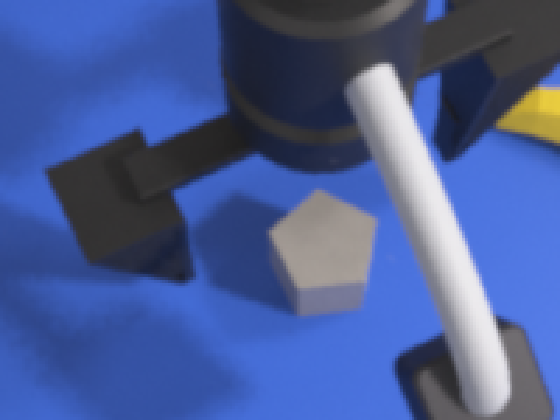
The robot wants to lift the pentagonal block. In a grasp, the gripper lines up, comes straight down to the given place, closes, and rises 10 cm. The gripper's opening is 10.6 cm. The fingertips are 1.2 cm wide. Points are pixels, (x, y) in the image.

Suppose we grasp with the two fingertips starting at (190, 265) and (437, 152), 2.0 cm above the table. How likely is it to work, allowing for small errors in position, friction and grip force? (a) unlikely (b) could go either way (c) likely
b
